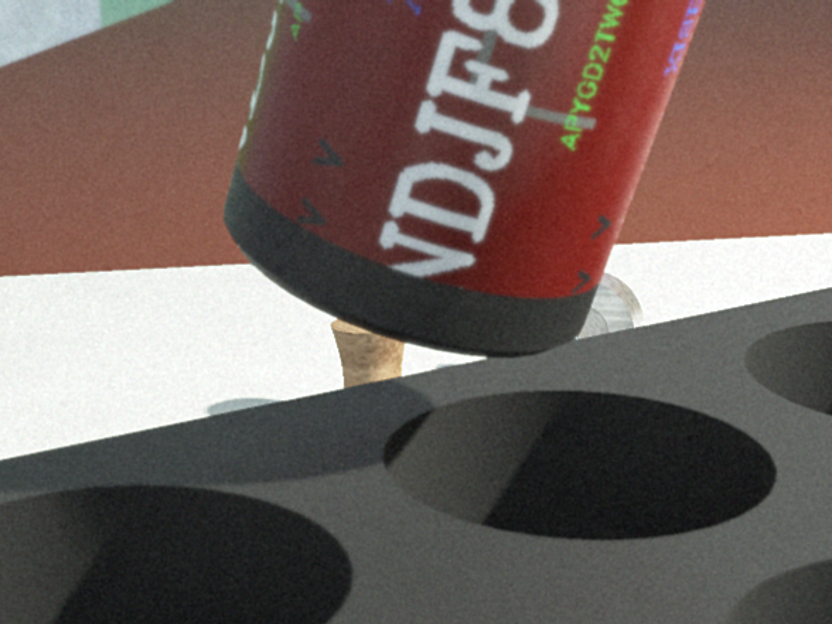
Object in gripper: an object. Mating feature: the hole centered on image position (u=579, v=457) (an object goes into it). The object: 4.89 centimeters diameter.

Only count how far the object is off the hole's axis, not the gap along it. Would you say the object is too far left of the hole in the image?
Yes
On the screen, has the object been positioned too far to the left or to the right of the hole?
It has been positioned too far to the left.
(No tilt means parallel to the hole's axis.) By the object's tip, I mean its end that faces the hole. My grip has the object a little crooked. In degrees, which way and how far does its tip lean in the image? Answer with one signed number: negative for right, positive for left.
16°
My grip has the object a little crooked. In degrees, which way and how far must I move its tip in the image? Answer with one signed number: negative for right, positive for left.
-16°
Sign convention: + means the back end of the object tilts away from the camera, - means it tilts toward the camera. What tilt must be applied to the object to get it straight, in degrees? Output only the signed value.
+4
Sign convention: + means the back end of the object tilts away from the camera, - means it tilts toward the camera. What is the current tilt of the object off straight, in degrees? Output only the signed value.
-4
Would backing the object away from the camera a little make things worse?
Yes
